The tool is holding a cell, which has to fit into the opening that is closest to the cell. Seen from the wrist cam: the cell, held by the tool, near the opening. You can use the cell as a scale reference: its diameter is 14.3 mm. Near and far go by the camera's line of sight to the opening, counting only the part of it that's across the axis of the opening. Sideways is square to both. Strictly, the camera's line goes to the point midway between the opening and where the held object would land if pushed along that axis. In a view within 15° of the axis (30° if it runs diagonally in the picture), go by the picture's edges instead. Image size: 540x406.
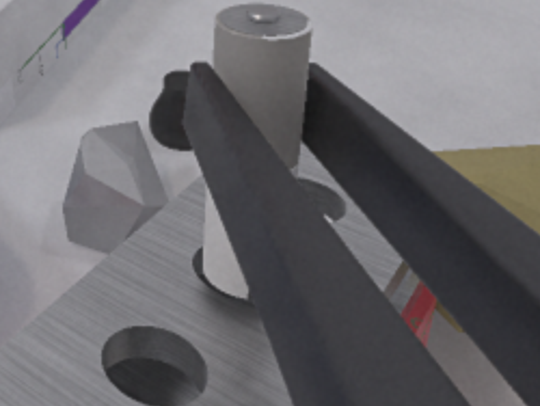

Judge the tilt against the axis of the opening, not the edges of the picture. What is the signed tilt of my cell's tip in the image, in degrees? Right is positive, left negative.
2.8°

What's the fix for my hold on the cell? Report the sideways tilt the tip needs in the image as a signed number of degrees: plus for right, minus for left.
-2.8°

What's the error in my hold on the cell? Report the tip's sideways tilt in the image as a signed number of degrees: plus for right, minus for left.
2.8°

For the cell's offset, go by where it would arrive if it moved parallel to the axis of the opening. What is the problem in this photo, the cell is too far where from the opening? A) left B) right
B

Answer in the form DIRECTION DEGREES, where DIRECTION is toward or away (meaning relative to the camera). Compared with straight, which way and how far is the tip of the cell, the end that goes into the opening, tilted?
away 1.7

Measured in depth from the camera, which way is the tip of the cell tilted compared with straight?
Away from the camera

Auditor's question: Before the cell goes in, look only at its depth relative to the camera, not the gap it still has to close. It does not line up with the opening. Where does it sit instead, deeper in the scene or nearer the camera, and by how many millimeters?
Nearer the camera, 3.8 mm

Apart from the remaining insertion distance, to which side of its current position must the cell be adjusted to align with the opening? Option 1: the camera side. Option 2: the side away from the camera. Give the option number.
2
